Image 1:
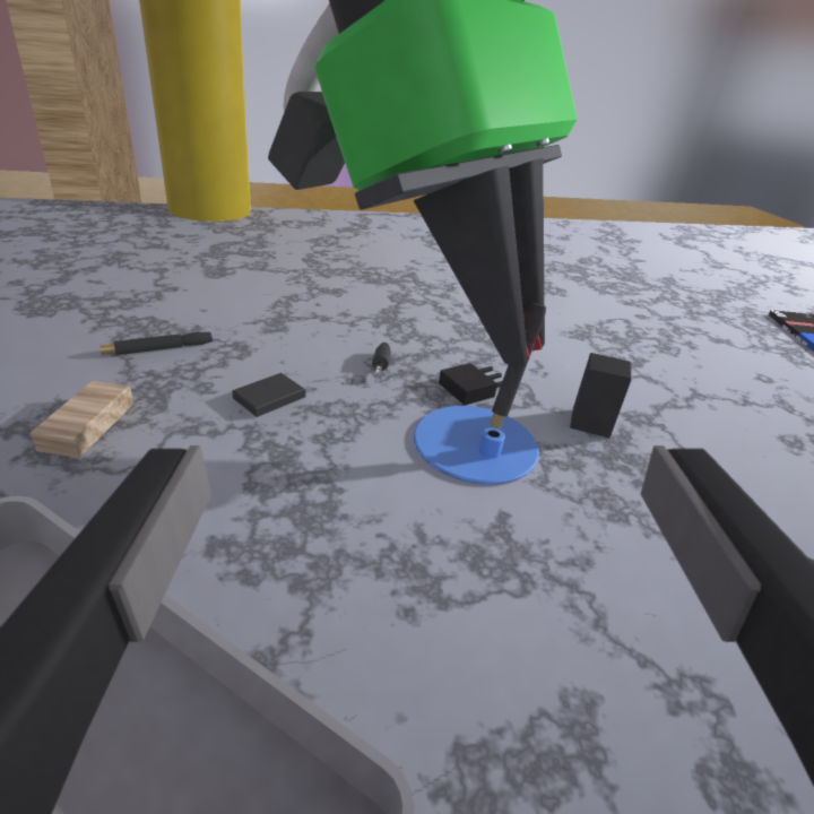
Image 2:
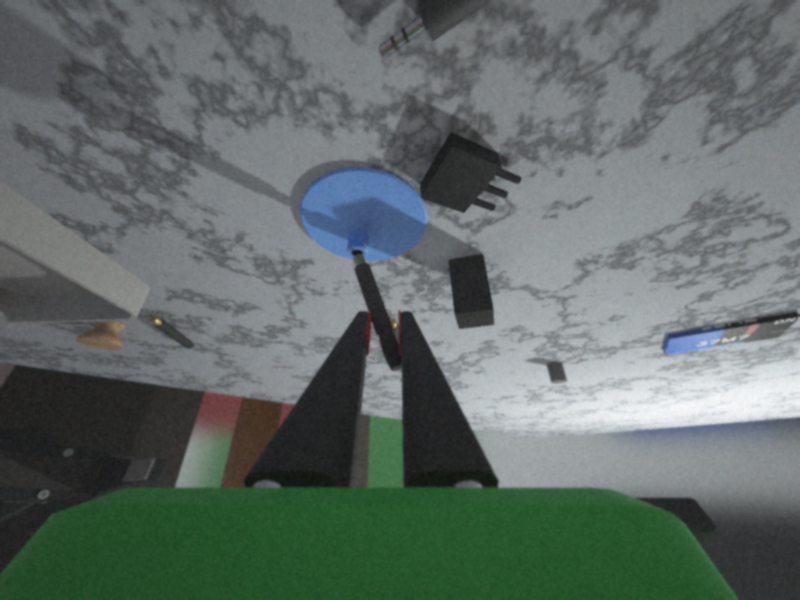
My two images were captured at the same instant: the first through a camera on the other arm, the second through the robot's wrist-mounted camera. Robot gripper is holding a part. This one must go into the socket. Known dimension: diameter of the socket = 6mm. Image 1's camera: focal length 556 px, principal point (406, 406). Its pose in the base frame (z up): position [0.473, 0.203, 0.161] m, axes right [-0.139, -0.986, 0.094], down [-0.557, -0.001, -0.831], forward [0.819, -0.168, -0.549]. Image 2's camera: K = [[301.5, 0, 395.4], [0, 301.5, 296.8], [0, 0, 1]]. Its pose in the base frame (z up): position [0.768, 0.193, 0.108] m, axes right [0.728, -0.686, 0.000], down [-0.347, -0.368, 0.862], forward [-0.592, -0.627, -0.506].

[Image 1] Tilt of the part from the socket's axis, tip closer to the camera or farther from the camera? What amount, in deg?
18° closer
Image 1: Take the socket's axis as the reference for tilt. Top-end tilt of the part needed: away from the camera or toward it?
The top end needs tilting 18° toward the camera.
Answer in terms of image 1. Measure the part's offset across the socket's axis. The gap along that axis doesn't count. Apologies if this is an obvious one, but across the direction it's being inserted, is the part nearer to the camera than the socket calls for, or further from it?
further
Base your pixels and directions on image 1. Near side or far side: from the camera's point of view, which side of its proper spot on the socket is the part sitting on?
Far side
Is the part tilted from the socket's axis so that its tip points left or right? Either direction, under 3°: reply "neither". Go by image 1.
left
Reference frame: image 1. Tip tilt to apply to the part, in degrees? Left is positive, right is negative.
-7°
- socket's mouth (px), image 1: (493, 433)
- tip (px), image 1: (494, 426)
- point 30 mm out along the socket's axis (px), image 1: (506, 378)
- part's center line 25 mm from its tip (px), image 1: (513, 376)
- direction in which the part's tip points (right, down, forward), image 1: [-0.29, 0.91, 0.29]
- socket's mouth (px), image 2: (357, 253)
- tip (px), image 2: (358, 257)
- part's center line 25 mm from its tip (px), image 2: (373, 299)
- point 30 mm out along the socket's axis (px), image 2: (352, 305)
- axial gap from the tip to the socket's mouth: 3 mm
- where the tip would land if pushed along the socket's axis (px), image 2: (358, 252)
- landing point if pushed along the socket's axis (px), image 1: (493, 432)
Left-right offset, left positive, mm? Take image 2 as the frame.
-1 mm
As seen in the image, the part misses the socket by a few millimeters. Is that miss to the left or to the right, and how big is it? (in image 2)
To the right, 1 mm
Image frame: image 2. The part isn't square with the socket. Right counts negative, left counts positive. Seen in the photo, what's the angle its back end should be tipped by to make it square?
19°
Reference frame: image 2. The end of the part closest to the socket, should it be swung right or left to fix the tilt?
It should be swung right.
